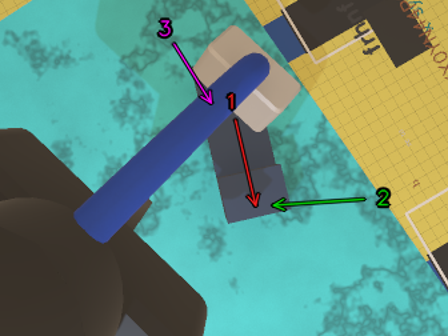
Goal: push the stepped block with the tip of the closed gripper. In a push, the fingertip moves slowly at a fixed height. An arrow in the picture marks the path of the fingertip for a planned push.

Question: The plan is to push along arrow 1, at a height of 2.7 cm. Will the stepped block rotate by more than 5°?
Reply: No.
